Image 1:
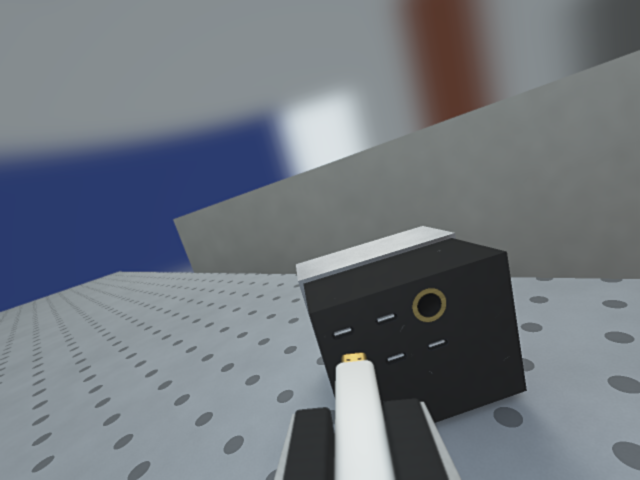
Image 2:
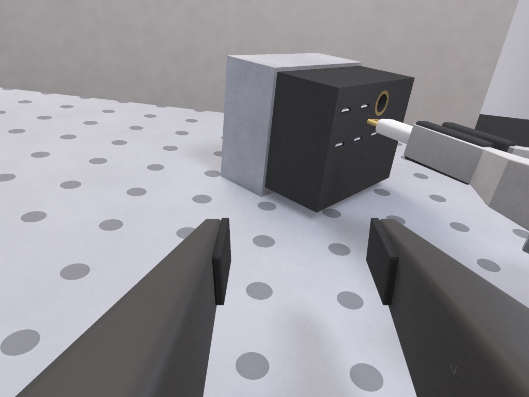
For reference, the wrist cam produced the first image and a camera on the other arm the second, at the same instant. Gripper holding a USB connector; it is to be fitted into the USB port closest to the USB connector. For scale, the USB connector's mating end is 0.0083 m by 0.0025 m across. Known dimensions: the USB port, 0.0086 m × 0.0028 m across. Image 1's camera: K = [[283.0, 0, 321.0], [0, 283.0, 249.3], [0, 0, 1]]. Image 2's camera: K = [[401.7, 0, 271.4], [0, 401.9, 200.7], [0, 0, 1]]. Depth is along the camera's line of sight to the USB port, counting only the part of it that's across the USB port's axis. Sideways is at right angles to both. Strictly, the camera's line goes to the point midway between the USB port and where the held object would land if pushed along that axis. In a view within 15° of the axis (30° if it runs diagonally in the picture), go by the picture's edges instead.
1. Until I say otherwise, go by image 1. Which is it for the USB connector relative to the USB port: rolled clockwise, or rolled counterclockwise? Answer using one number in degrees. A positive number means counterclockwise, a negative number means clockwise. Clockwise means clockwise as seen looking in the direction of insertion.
-6
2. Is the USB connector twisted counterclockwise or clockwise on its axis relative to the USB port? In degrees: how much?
Clockwise, 6°
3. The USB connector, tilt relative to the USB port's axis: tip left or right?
Right
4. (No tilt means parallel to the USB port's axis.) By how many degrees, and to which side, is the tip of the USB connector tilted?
10° to the right
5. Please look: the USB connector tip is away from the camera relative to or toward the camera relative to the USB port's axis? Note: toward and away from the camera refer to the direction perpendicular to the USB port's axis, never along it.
Away
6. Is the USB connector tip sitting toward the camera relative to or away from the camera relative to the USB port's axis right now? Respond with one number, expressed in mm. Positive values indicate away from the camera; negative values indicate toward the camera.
1.5
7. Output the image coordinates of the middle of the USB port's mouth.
(343, 333)
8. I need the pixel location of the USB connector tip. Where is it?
(353, 356)
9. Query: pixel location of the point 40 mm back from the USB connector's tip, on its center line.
(364, 476)
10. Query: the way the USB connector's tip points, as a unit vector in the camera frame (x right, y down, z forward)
[0.06, -0.23, 0.97]
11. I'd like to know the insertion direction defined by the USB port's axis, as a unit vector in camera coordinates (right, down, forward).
[-0.12, -0.18, 0.98]
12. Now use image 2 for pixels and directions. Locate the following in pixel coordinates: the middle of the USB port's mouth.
(346, 110)
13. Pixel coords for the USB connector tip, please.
(372, 121)
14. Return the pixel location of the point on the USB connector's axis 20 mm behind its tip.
(407, 134)
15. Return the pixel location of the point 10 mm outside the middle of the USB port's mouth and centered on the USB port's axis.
(364, 115)
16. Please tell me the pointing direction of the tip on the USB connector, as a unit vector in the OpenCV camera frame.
[-0.60, -0.42, 0.68]
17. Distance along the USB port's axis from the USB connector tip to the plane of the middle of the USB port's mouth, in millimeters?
14.5 mm
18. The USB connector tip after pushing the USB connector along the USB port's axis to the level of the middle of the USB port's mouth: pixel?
(346, 113)
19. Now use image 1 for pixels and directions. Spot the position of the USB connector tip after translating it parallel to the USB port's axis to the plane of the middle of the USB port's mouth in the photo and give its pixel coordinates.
(345, 336)
